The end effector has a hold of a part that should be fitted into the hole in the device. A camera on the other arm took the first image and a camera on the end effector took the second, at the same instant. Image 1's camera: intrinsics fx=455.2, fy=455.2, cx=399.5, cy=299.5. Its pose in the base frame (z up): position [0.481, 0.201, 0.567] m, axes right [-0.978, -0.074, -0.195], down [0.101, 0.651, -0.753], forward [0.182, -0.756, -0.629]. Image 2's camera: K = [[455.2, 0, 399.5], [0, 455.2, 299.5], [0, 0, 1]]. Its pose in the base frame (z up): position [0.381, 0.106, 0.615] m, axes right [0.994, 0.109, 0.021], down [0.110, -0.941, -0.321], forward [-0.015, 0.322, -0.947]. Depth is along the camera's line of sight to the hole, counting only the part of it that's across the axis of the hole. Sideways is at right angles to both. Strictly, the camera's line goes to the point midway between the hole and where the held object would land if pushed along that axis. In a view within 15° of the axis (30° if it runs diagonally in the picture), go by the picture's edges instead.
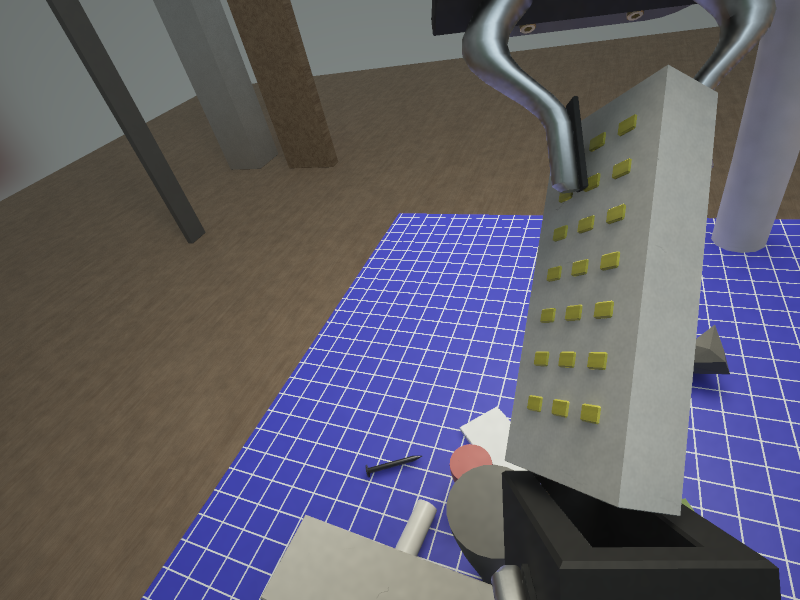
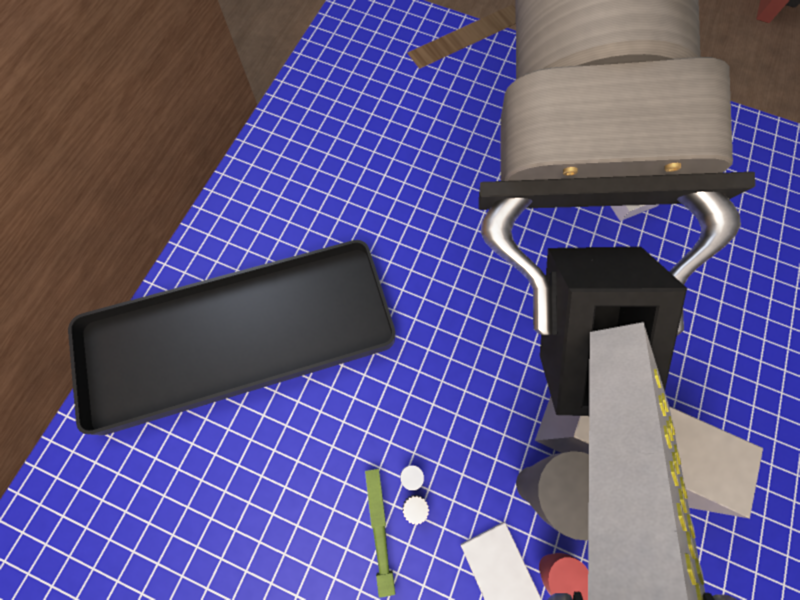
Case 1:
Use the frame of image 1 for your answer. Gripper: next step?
Tilt the part's back end 10° to the left and 11° nearer to the camera, pivoting on its leading end. Roll it 22° clockwise, as seen from its back end. Shift the part 4.5 mm to the right and 1.4 mm nearer to the camera. Then push it straight in.
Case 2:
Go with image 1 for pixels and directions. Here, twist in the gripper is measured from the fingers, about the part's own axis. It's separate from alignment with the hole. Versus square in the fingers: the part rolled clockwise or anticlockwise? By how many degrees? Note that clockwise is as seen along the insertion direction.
Anticlockwise, 24°
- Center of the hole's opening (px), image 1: (600, 502)
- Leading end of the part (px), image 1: (579, 484)
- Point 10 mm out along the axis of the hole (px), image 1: (598, 459)
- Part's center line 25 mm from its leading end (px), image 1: (592, 382)
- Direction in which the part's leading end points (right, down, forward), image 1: [-0.20, 0.96, -0.18]
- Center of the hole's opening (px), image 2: (618, 360)
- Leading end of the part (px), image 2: (630, 372)
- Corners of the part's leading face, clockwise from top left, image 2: (589, 331), (643, 322), (670, 411), (620, 415)
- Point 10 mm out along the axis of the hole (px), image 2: (626, 376)
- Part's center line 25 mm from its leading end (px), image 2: (636, 423)
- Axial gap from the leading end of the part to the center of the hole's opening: 3.3 mm
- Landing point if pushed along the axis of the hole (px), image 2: (627, 367)
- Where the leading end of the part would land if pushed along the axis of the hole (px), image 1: (580, 498)
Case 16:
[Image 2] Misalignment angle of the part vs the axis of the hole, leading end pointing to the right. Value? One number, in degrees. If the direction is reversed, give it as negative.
14
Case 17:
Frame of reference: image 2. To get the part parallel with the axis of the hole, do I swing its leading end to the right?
No
